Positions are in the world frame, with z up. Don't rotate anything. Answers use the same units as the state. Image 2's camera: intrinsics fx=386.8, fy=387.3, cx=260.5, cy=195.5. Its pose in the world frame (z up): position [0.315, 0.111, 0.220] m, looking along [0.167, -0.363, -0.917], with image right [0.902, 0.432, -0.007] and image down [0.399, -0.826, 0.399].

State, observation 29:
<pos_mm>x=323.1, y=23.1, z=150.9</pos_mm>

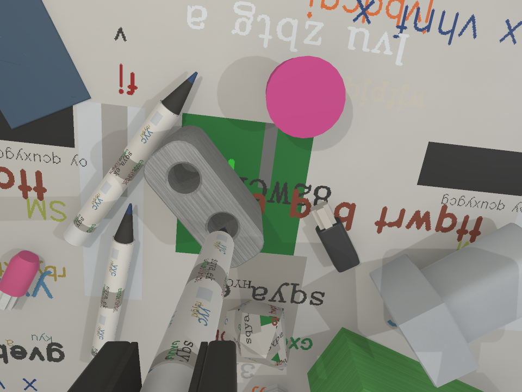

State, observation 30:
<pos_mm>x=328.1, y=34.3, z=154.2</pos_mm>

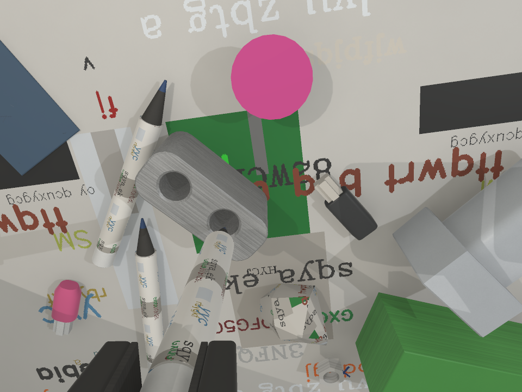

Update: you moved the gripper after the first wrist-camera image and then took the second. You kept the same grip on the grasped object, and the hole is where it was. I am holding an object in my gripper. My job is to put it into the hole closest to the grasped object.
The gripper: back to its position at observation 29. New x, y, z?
x=323.1, y=23.1, z=150.9

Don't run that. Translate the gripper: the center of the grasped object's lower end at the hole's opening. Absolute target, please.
x=327.7, y=33.2, z=147.9
